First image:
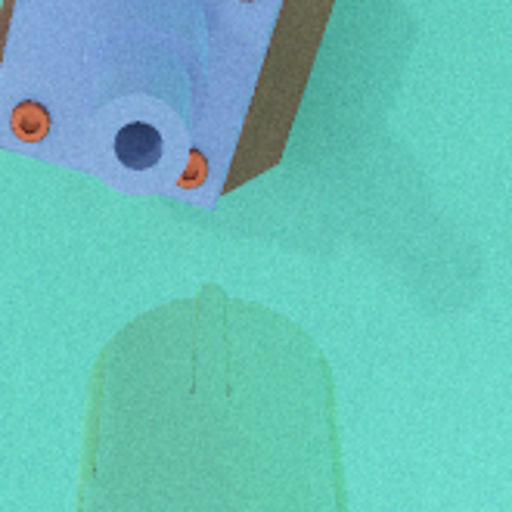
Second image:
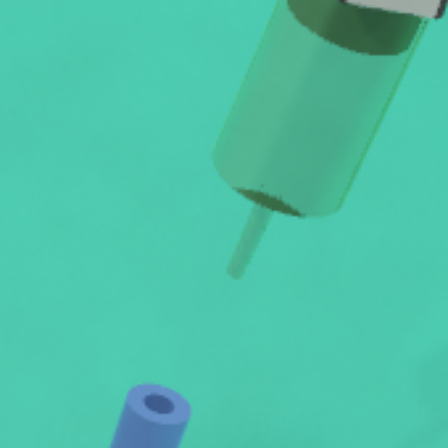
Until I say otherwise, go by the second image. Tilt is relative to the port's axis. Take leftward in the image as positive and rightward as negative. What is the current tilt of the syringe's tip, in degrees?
4°
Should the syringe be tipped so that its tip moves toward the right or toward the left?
Its tip should move toward the right.
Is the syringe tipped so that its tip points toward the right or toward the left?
Its tip points toward the left.
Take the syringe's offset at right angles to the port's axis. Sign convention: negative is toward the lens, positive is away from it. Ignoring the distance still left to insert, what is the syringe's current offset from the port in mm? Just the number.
9.2
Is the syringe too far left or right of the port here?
right
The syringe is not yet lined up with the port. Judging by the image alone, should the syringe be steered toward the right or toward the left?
Toward the left
